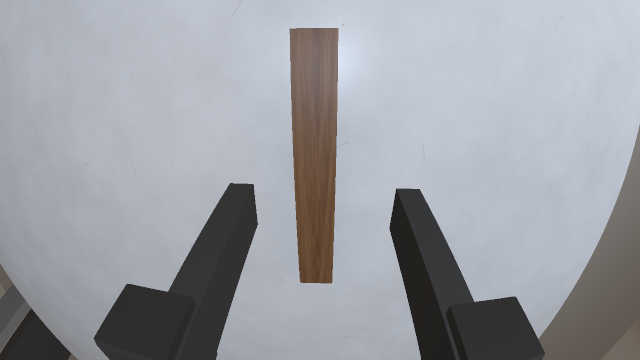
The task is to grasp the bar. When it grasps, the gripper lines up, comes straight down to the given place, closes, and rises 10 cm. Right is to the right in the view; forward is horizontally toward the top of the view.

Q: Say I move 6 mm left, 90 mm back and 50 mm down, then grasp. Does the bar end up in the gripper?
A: Yes.

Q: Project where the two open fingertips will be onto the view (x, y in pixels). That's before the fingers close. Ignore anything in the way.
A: [276, 269] and [357, 272]

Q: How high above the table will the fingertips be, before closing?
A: 5 mm

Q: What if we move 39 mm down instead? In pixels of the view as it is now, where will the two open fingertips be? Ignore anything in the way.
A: [271, 168] and [379, 171]

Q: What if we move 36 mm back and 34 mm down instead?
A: [274, 225] and [374, 228]

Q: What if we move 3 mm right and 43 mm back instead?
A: [270, 273] and [385, 277]
